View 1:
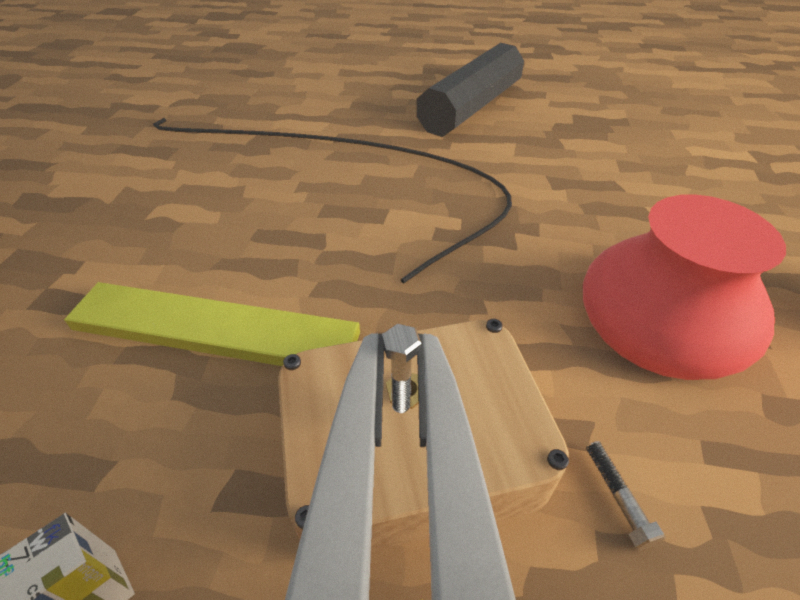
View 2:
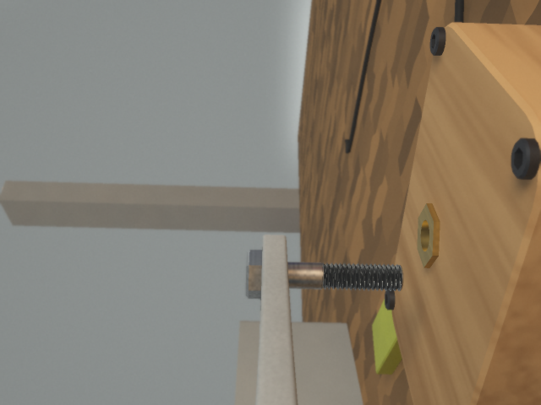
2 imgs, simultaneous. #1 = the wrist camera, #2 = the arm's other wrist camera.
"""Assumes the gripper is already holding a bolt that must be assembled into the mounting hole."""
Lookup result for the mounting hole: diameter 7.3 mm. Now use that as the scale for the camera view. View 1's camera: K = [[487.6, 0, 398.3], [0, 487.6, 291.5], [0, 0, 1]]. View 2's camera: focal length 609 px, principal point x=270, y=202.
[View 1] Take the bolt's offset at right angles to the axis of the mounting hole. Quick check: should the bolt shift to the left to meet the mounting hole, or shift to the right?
It should shift to the right.

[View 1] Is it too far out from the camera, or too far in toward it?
Too far in toward the camera, 10.9 mm.
